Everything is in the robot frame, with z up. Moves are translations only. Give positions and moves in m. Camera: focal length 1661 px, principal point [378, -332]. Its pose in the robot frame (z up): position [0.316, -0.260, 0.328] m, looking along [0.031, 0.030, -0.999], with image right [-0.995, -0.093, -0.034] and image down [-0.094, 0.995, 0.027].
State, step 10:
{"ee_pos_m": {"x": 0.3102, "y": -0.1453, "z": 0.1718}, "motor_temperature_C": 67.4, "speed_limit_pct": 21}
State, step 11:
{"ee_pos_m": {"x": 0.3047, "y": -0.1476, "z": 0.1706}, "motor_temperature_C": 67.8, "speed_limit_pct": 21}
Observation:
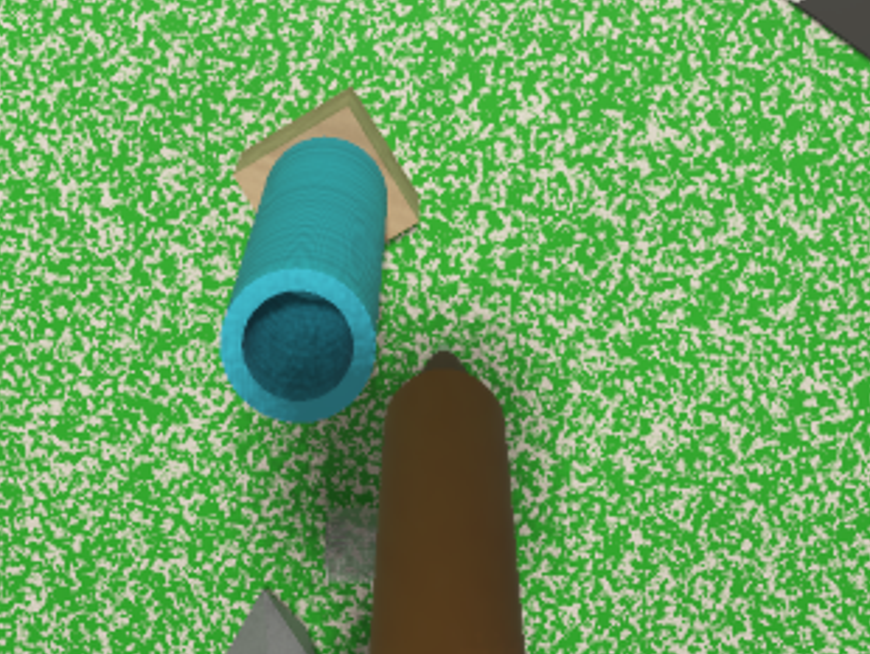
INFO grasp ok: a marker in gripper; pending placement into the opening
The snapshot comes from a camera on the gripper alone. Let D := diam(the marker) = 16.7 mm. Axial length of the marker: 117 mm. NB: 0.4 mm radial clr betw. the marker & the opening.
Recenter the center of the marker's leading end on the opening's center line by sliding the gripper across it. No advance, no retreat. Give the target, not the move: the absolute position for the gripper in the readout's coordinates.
{"x": 0.3271, "y": -0.1424, "z": 0.1706}
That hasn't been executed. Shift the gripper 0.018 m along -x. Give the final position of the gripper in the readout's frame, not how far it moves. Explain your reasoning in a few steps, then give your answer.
Now at {"x": 0.3047, "y": -0.1476, "z": 0.1706}
Move by {"x": -0.0180, "y": 0.0000, "z": 0.0000}
x: 0.3047 - 0.0180 = 0.2867
y: -0.1476 + 0.0000 = -0.1476
z: 0.1706 + 0.0000 = 0.1706
Answer: {"x": 0.2867, "y": -0.1476, "z": 0.1706}
